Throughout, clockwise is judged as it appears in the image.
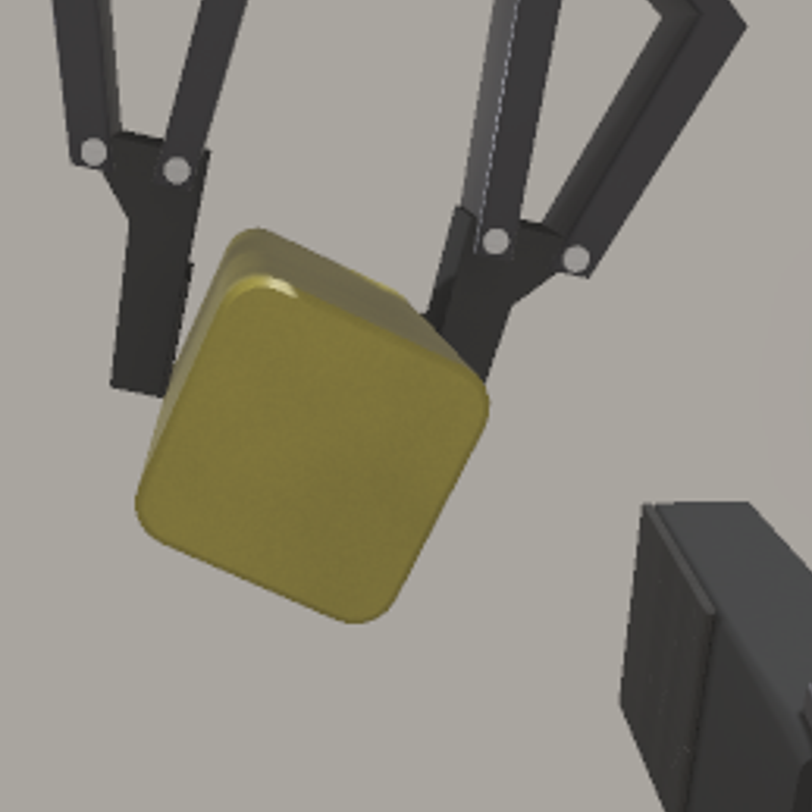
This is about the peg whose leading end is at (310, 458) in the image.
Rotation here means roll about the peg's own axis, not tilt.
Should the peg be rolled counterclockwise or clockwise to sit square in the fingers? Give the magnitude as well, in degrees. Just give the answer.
13° counterclockwise
